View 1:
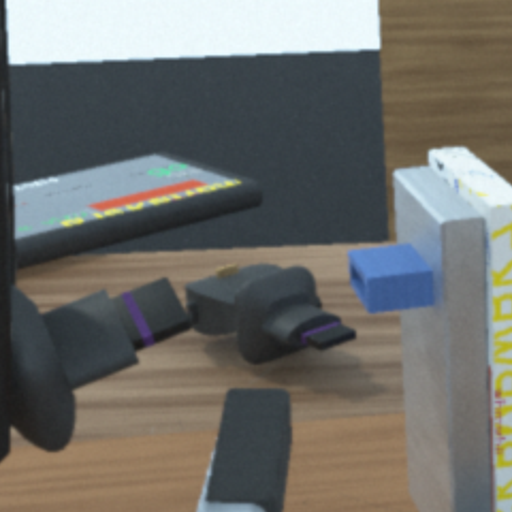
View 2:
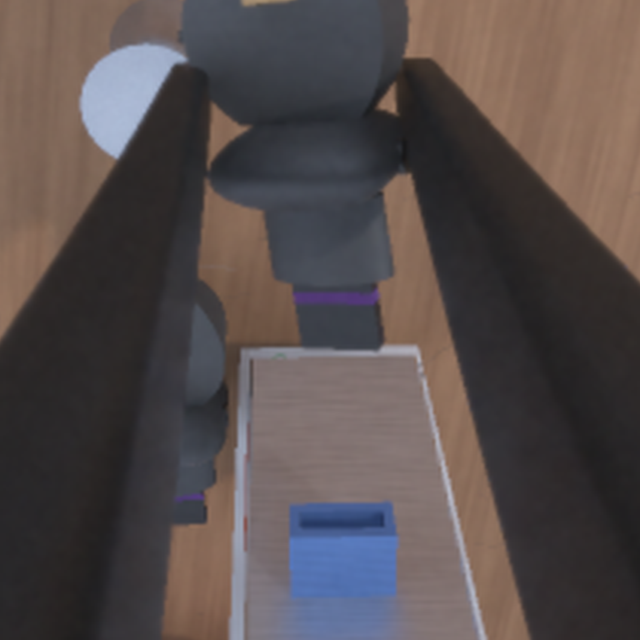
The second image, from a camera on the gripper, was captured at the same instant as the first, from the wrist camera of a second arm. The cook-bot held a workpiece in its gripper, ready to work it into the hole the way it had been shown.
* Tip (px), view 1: [179, 302]
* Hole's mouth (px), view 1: [358, 281]
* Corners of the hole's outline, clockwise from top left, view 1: [350, 261], [365, 284], [366, 302], [351, 278]
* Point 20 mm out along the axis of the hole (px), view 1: [234, 296]
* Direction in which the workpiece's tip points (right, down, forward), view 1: [0.89, -0.38, 0.25]
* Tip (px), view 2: [343, 346]
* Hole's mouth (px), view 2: [342, 519]
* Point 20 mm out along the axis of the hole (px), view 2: [342, 400]
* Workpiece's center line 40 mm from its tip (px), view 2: [298, 45]
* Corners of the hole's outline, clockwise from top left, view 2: [299, 511], [382, 510], [385, 527], [300, 529]
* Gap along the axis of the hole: 29 mm
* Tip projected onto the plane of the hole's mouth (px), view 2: [342, 520]
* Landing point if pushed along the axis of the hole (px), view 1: [358, 280]
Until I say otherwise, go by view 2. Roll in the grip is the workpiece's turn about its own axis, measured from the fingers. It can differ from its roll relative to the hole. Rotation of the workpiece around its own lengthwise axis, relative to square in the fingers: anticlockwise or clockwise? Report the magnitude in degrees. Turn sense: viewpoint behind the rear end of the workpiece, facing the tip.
Clockwise, 24°
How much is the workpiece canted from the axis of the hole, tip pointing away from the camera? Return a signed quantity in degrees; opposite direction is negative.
-13
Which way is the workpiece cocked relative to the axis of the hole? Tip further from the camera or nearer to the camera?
Nearer
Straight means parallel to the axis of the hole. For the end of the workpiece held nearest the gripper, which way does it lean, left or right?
left
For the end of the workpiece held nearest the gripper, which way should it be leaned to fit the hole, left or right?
right
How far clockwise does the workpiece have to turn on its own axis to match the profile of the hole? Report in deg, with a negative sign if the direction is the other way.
-23
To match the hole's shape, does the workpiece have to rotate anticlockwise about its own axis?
Yes
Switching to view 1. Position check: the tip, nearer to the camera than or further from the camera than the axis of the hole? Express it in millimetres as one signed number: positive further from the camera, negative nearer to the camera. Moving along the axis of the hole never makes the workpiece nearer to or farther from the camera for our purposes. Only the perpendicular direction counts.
0
